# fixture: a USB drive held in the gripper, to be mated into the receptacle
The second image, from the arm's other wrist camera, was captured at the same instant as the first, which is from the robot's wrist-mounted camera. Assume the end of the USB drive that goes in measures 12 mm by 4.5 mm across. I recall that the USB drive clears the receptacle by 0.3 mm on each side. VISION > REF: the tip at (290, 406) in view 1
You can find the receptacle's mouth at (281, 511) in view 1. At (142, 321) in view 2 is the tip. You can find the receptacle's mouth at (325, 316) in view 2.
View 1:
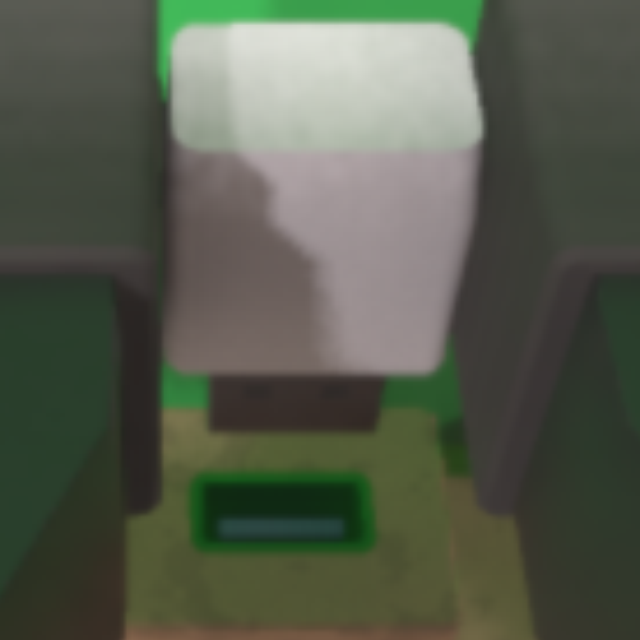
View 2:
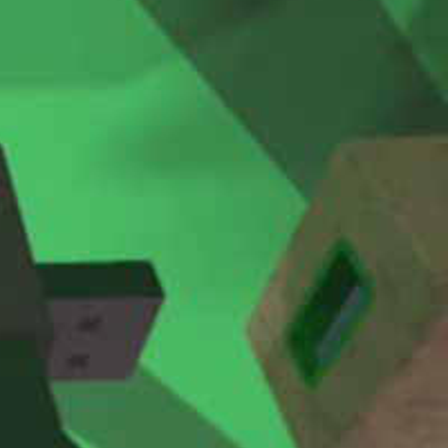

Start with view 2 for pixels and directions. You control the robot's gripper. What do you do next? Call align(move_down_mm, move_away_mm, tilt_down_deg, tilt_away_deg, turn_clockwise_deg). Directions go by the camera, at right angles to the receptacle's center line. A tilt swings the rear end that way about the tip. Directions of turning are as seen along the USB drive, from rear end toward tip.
align(0.0, -0.1, 0, 0, 0)
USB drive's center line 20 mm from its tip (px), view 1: (307, 238)
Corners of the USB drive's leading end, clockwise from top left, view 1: (205, 378), (371, 378), (377, 434), (206, 434)
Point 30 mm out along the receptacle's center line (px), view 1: (302, 293)
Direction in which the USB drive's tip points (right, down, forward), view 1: [0.02, 0.68, 0.73]
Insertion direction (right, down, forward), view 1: [0.02, 0.68, 0.73]
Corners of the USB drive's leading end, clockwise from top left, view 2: (152, 257), (168, 296), (132, 381), (119, 343)
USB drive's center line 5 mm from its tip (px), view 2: (85, 323)
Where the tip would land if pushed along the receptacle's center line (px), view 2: (324, 316)
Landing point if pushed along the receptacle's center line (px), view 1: (280, 510)
